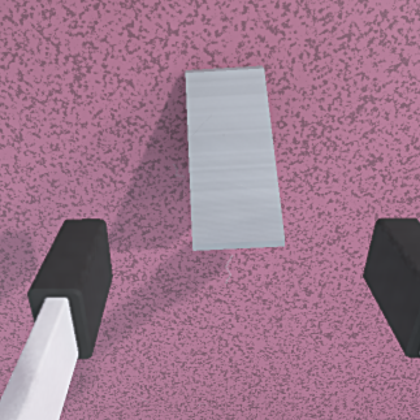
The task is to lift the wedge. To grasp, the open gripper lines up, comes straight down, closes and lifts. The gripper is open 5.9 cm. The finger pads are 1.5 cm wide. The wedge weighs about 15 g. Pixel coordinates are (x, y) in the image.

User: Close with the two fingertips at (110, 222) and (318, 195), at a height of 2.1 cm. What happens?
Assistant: It's held firmly, and lifts cleanly.
